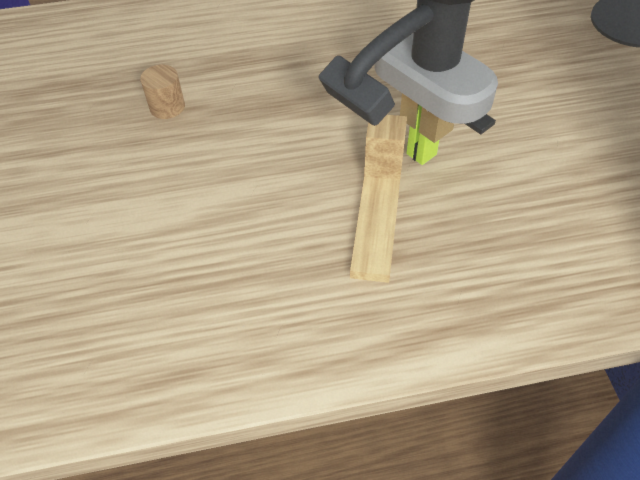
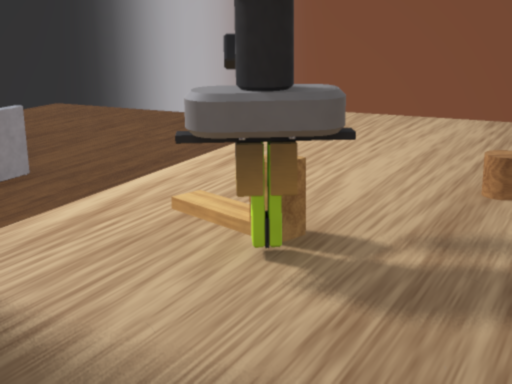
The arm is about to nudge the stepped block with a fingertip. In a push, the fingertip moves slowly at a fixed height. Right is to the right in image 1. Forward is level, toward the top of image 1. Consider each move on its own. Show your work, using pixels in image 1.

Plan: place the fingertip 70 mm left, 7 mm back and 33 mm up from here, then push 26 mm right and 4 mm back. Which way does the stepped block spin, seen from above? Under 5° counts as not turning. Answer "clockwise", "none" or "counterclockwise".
Center of mass: (381, 180)
Path: (349, 136) to (378, 139)
Looking along the push, its line passes 33 mm left of the center of mass.
Pushing on the left turns it clockwise.
Answer: clockwise

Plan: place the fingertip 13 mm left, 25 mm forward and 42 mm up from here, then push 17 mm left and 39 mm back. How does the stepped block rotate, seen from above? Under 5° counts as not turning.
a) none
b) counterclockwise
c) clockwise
Center of mass: (381, 180)
Path: (409, 105) to (394, 135)
Looking along the push, its line passes 1 mm right of the center of mass.
That leaves almost no lever to turn it.
Answer: a

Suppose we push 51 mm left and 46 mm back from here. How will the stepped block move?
Center of mass: (381, 180)
Path: (421, 155) to (370, 192)
Looking along the push, its line passes 5 mm right of the center of mass.
Pushing on the right turns it counterclockwise.
Answer: It slides, and turns counterclockwise by about 25° (seen from above).

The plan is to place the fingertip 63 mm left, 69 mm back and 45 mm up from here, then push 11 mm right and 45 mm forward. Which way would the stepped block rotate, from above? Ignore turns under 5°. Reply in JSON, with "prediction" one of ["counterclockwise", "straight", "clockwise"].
Center of mass: (381, 180)
Path: (359, 178) to (370, 140)
Looking along the push, its line passes 15 mm left of the center of mass.
Pushing on the left turns it clockwise.
Answer: {"prediction": "clockwise"}

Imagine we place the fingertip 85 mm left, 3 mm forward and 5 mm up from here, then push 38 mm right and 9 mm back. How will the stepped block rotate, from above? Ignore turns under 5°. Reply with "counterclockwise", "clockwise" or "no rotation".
Center of mass: (381, 180)
Path: (332, 150) to (372, 156)
Looking along the push, its line passes 36 mm left of the center of mass.
Pushing on the left turns it clockwise.
Answer: clockwise
